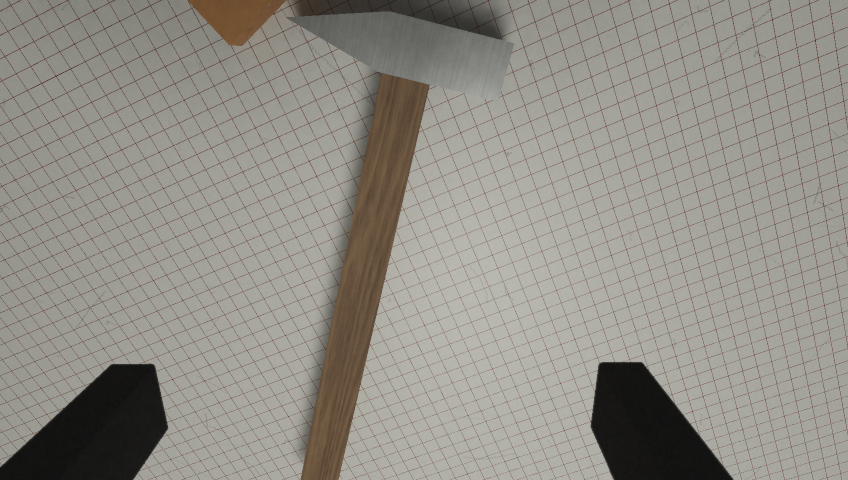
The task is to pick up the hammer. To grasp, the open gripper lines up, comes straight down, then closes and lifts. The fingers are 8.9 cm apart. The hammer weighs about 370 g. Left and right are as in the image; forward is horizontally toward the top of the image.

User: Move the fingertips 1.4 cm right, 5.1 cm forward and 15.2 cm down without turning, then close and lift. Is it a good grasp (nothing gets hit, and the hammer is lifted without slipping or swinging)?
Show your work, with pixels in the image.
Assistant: Open fingertips: (334, 89) and (533, 88)
Their height above the table: 0.8 cm
Way in: clear.
The fingers overlap it by 1.5 cm from their tips.
Width at the pads: 5.5 cm
Once gripped, the pads press on it about 15° from head-on.
Weight: about 370 g
Center of mass: (409, 94), 1.3 cm horizontally from the middle of where it's gripped
The pads can hold that.
Answer: Yes.

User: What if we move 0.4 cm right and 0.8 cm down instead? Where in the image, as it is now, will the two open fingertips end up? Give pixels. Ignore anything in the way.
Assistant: (196, 376) and (602, 375)

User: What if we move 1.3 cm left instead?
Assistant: (99, 397) and (531, 396)
